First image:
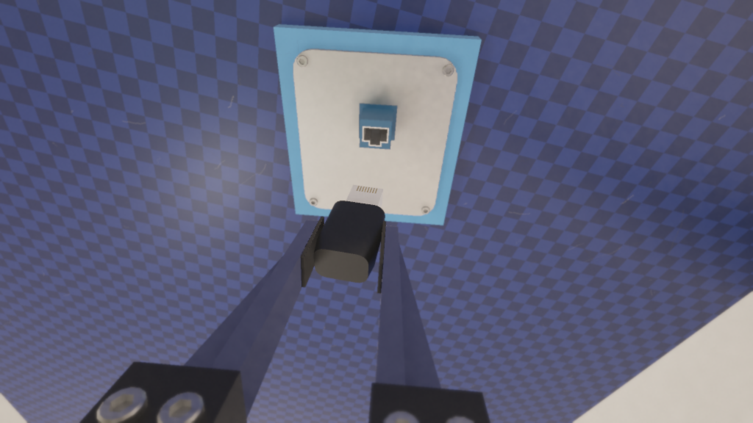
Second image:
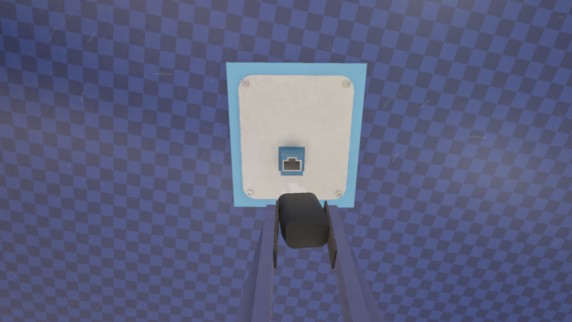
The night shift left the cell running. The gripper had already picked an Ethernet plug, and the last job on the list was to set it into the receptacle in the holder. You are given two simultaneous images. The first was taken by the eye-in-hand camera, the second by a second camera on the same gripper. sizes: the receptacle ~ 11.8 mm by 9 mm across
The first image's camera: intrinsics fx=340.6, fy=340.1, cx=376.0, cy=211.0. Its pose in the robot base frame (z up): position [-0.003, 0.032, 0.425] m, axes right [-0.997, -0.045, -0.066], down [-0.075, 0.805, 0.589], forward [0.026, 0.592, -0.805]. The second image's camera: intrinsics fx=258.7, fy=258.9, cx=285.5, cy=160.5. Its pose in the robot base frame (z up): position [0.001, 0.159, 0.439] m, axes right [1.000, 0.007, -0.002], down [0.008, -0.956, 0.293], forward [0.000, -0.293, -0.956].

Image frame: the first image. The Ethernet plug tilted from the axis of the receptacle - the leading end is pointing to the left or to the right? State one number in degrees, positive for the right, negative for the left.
7
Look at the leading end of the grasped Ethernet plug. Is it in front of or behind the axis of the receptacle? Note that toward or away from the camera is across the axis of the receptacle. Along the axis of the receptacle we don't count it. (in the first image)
behind
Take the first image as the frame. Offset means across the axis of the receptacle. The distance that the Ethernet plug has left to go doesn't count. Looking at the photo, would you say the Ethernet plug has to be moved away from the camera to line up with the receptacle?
No
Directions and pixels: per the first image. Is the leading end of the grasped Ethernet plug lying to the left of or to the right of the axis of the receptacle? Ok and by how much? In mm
0.9 mm right
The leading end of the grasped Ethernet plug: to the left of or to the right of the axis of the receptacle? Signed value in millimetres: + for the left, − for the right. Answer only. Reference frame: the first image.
-0.9
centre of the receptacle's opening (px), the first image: [375, 134]
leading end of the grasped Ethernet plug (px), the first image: [367, 193]
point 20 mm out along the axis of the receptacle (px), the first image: [372, 152]
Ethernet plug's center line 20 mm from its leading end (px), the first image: [355, 226]
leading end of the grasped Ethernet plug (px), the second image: [292, 193]
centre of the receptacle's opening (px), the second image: [292, 165]
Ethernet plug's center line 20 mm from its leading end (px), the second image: [299, 210]
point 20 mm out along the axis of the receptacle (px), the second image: [292, 175]
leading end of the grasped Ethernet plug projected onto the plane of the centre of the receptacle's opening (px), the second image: [291, 163]
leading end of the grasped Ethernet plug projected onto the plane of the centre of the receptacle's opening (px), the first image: [376, 138]
